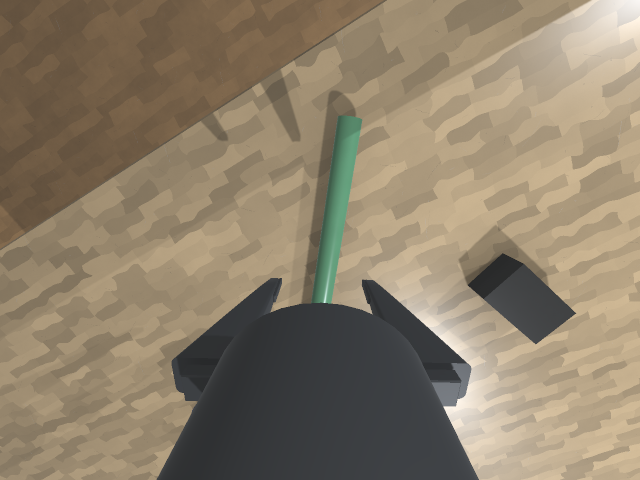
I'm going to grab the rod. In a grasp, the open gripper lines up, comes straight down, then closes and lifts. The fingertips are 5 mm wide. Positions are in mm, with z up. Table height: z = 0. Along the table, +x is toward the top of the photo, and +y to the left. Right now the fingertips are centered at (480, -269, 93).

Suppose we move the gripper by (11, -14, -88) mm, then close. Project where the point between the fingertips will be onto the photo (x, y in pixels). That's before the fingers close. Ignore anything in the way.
(336, 233)

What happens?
It's held firmly, and lifts cleanly.
